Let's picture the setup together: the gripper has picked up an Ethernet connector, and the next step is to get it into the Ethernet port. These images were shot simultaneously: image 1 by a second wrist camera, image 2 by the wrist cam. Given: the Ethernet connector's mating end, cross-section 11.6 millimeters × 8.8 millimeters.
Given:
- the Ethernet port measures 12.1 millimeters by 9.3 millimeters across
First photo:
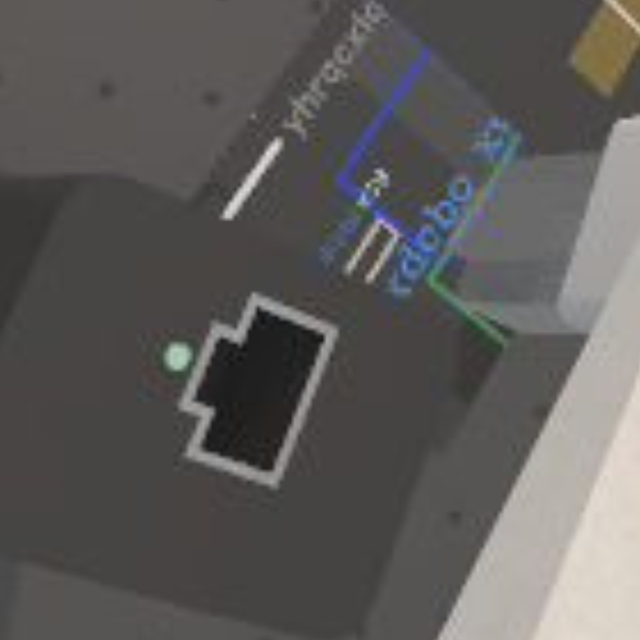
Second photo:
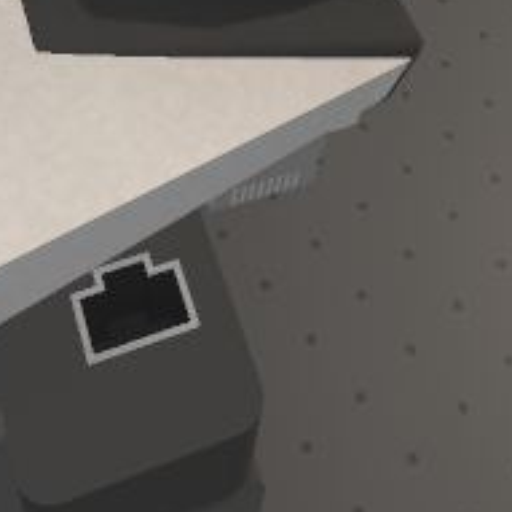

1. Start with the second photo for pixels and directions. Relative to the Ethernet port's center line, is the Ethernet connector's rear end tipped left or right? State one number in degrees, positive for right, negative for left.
3
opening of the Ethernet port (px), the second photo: (134, 310)
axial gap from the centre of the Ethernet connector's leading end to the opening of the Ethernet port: 26 mm
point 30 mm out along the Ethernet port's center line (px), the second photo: (130, 188)
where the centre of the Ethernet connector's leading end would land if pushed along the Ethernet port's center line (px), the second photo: (239, 277)
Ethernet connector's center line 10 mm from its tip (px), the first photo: (593, 243)
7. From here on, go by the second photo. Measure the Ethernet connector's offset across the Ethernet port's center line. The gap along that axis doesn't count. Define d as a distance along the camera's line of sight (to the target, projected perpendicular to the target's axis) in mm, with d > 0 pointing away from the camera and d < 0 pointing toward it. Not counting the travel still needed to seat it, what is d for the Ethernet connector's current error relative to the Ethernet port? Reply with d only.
4
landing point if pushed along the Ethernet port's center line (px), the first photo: (328, 240)
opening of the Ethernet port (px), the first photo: (264, 390)
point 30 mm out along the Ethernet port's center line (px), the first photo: (471, 419)
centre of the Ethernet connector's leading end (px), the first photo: (508, 245)
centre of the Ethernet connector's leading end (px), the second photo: (251, 171)
